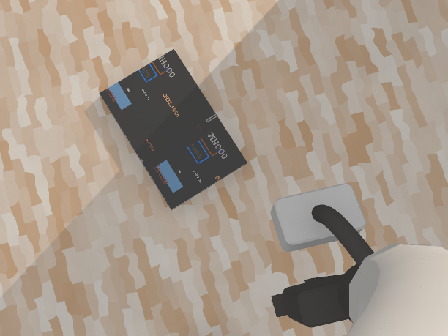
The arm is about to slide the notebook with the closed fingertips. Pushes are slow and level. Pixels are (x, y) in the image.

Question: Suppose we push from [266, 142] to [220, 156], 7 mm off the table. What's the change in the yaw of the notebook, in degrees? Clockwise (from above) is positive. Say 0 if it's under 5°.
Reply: 13
